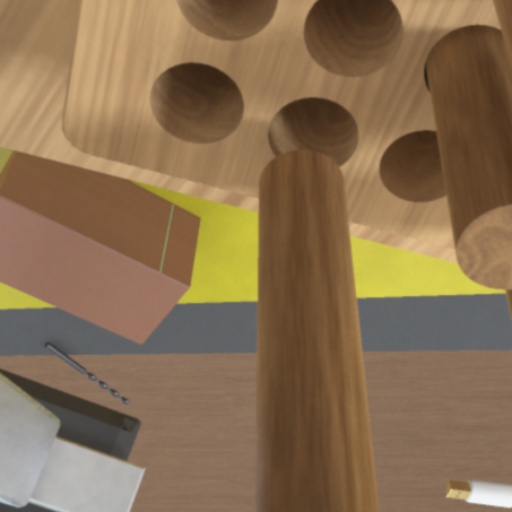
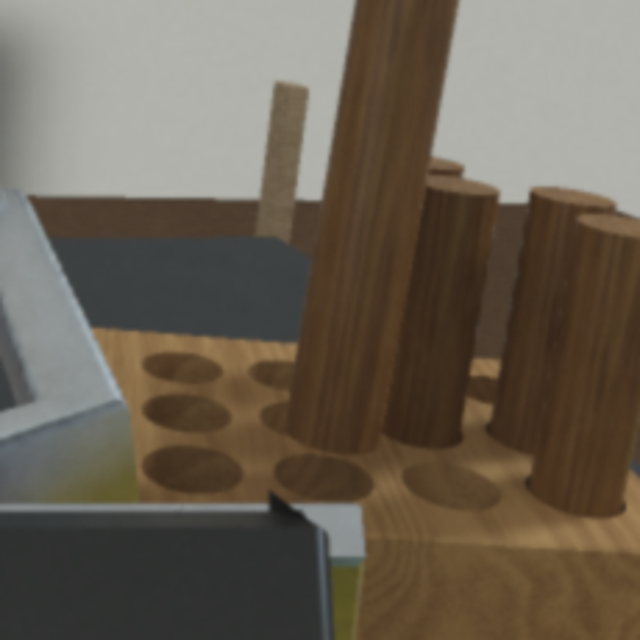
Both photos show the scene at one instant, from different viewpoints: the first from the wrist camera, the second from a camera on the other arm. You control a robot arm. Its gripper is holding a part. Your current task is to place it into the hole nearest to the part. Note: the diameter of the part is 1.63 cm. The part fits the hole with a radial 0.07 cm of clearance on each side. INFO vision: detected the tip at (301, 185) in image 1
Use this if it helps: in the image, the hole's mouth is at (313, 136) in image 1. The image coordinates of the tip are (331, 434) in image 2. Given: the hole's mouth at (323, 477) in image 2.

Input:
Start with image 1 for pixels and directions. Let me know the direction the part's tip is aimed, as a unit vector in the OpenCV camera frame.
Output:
[-0.04, -0.69, 0.72]
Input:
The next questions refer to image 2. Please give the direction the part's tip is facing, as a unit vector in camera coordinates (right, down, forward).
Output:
[-0.15, 0.98, 0.15]
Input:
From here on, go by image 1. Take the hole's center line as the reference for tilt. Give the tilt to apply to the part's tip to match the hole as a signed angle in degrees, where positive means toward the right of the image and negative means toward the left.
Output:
+3°
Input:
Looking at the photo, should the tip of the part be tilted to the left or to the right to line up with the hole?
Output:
To the right.
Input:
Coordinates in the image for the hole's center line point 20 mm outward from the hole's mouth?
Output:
(312, 200)
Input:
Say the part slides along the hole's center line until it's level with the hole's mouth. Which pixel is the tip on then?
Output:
(302, 154)
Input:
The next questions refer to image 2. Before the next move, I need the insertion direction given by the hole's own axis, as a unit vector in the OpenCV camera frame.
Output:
[-0.12, 0.98, 0.19]
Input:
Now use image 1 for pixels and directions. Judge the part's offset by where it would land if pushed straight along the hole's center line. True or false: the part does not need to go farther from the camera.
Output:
True
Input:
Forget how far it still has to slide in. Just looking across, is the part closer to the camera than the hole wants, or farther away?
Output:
farther away
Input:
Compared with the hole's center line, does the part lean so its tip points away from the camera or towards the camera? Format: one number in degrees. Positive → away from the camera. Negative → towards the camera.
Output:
+1
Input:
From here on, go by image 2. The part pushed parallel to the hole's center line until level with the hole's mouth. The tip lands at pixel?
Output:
(323, 489)
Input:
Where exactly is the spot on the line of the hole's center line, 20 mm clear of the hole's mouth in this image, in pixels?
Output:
(339, 369)
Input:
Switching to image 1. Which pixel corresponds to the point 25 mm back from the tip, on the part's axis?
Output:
(305, 273)
